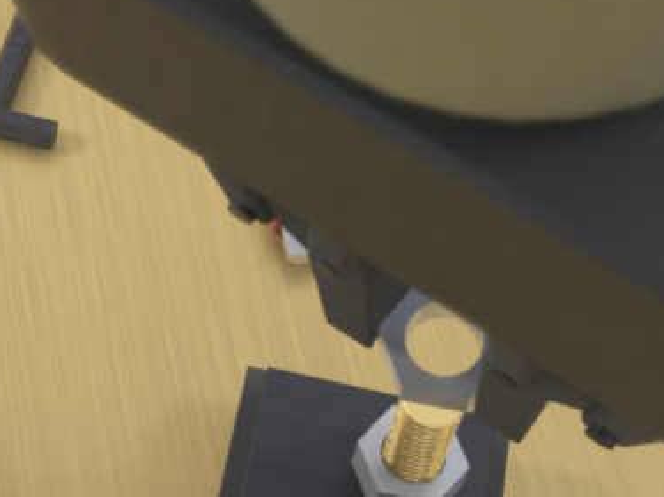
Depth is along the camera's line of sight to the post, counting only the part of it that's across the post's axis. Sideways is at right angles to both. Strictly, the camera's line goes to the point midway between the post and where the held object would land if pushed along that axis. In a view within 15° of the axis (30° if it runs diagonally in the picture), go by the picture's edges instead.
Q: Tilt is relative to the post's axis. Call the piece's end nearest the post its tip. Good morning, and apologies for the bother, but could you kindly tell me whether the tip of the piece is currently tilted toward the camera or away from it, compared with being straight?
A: Away
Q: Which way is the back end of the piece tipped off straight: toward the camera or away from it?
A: The back end is tipped toward the camera.
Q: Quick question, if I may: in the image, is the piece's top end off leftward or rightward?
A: It is off 3.1° leftward.
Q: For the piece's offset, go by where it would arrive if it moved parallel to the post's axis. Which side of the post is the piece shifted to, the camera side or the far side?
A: The camera side, 5 mm.
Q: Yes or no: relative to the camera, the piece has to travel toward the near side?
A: No
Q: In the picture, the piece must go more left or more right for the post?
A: More right
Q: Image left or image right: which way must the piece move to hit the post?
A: Image right
